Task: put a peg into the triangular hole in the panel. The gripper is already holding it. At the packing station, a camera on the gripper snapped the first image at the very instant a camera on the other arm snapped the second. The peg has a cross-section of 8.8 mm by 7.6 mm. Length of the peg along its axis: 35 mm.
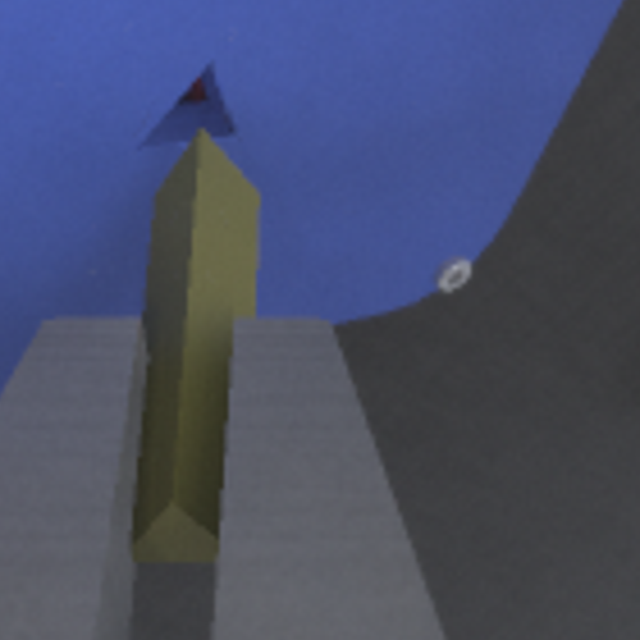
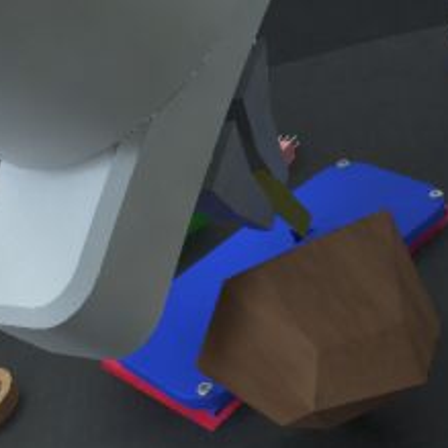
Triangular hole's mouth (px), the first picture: [195, 118]
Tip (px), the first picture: [205, 172]
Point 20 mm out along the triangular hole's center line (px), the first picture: [316, 285]
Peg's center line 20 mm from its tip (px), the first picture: [191, 366]
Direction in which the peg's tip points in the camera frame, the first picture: [0.00, -0.80, 0.60]
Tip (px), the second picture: [302, 227]
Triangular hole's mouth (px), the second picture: [300, 233]
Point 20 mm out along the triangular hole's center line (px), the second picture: [289, 184]
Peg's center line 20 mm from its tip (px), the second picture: [276, 200]
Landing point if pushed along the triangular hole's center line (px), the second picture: [304, 236]
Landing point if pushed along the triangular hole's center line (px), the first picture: [183, 141]
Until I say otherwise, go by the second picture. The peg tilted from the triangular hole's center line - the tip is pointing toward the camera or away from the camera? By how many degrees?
24.8 deg away
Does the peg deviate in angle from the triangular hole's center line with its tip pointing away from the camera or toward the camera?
Away
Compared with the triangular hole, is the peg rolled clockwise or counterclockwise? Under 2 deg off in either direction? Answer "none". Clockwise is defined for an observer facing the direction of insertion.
Counterclockwise
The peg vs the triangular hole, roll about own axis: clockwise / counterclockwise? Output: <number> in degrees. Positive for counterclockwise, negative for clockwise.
19.2
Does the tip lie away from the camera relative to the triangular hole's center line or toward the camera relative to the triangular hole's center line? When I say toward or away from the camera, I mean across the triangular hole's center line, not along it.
Toward
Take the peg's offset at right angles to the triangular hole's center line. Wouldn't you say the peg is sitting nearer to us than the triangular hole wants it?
Yes
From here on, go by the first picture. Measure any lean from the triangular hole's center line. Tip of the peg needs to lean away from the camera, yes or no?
No
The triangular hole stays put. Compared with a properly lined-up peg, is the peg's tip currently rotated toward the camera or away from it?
The tip is rotated 14.8° away from the camera.
